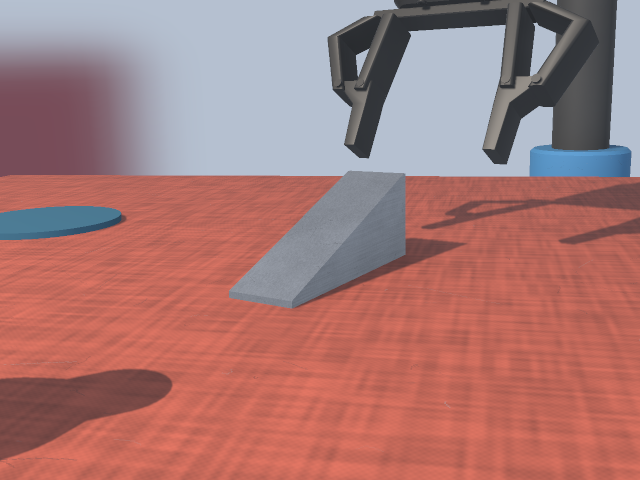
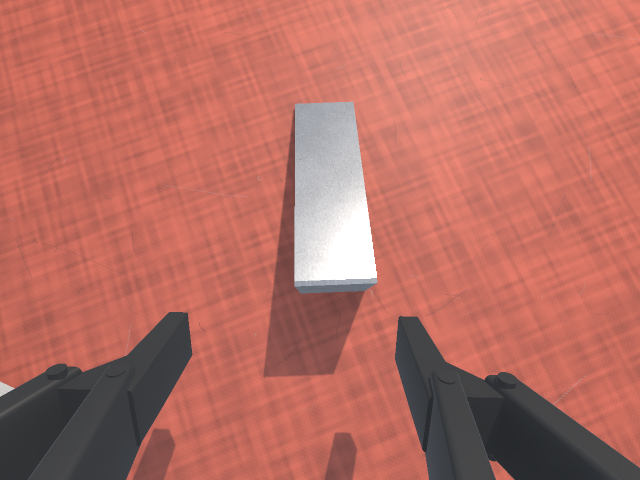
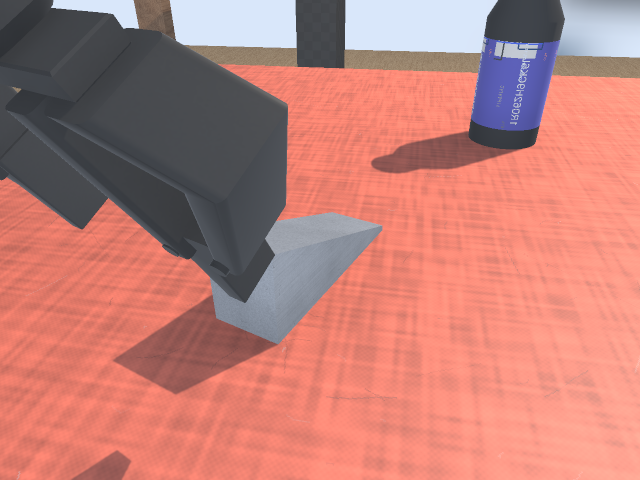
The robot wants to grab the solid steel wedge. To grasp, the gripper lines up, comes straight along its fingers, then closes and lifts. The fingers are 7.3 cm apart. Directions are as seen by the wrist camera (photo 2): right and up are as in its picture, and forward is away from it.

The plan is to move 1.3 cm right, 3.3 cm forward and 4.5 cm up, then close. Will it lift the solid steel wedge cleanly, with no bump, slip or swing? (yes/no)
yes
